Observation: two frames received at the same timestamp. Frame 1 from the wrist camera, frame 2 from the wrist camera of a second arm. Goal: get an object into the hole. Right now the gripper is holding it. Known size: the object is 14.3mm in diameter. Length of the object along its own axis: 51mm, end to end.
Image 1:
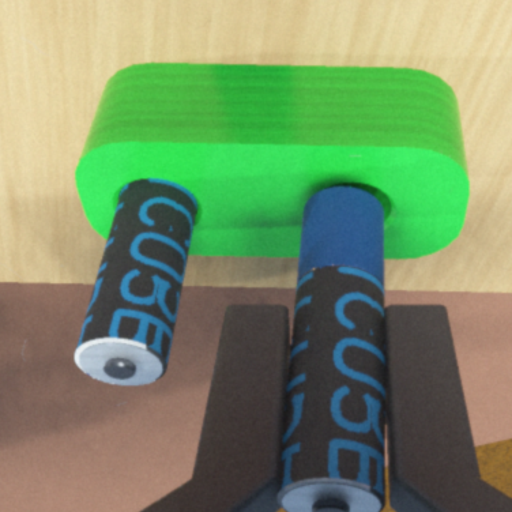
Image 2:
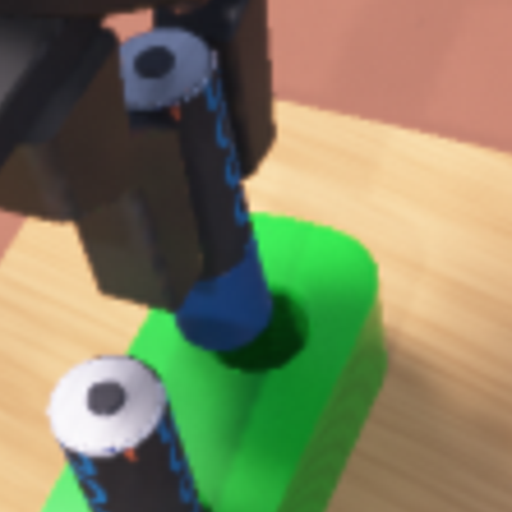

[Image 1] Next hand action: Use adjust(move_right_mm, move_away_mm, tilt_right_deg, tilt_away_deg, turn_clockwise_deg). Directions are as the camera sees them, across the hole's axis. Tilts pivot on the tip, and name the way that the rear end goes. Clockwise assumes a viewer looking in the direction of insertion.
adjust(1.5, 4.5, 1, 1, 0)
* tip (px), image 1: (343, 212)
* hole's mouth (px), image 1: (351, 211)
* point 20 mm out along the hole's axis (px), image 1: (351, 305)
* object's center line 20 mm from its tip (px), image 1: (339, 308)
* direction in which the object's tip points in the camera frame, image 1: [0.04, -0.68, 0.73]
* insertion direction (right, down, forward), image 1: [0.02, -0.70, 0.72]
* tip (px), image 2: (223, 312)
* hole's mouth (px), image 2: (259, 327)
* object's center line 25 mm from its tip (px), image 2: (191, 200)
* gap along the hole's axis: 4 mm
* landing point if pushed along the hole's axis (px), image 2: (227, 328)
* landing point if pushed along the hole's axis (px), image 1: (343, 195)
